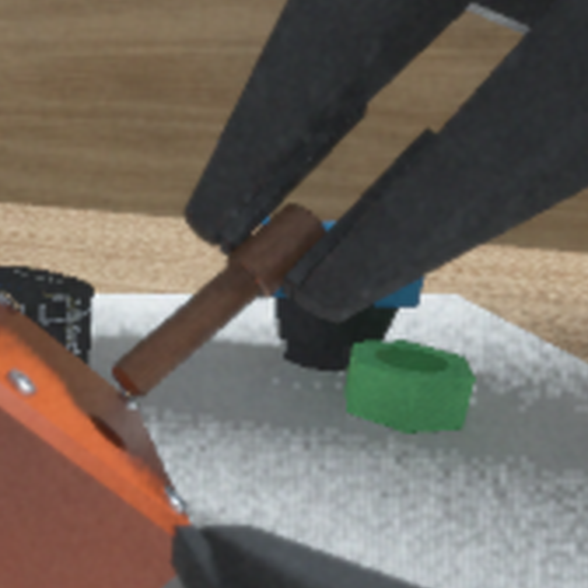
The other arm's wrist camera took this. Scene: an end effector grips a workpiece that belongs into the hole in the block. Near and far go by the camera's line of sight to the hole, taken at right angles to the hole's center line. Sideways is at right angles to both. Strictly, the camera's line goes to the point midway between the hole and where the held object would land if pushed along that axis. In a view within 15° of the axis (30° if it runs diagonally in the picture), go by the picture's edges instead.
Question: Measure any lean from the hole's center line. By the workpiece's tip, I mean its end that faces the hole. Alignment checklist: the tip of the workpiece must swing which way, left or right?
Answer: right
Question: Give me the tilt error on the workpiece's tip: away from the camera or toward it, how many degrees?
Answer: Toward the camera, 17.5°
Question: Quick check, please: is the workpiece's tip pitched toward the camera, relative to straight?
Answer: Yes
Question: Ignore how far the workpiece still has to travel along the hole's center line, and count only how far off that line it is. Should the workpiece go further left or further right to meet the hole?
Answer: right
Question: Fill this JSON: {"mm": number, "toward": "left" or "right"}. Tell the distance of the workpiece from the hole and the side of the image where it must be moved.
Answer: {"mm": 3, "toward": "right"}
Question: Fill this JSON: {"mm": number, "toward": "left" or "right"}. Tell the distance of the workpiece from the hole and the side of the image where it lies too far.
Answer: {"mm": 3, "toward": "left"}
